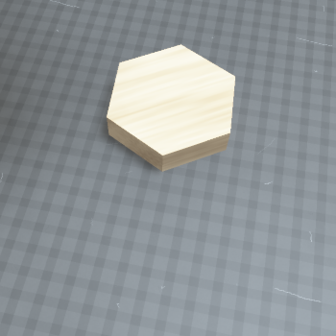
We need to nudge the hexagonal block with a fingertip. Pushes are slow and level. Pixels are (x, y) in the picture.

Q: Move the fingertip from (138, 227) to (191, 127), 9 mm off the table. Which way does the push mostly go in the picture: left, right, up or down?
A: up

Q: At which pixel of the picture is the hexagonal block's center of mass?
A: (172, 105)

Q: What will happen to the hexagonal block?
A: It slides, and turns counterclockwise by about 25° (seen from above).
